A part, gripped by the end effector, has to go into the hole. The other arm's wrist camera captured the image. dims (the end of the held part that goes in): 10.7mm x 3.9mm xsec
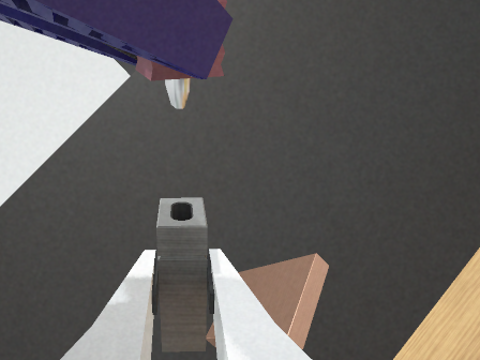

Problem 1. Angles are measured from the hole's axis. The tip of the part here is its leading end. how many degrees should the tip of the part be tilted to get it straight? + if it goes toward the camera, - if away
+5°

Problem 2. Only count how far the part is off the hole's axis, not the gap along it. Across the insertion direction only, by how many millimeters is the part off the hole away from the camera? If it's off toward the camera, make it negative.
-3.9 mm

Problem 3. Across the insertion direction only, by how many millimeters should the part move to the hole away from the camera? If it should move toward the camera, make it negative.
+3.9 mm
